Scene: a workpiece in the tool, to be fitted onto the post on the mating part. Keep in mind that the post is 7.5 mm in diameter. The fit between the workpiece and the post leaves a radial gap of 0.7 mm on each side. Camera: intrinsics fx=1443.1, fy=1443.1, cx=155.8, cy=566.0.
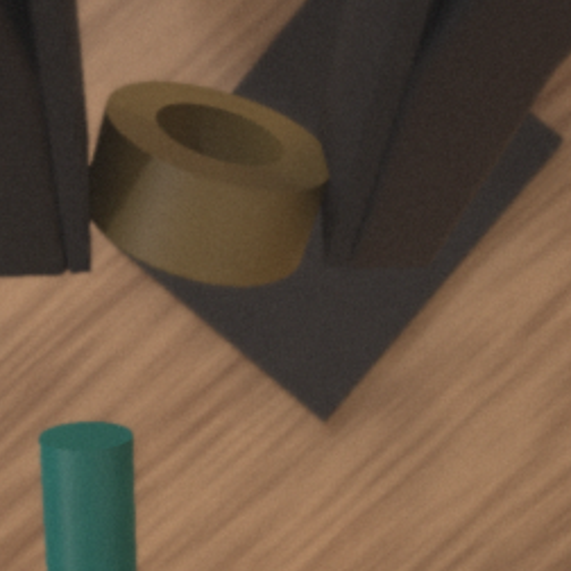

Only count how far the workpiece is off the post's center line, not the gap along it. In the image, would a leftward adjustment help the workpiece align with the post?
Yes
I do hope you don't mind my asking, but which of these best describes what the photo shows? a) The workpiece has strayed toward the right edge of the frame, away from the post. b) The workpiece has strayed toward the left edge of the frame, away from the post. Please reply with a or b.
a
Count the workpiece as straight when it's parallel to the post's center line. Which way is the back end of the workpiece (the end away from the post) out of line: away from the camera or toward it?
Toward it
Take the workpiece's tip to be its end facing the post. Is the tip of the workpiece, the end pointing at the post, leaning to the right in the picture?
No
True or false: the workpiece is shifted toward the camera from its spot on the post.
True
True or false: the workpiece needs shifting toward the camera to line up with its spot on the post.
False
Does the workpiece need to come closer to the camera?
No.
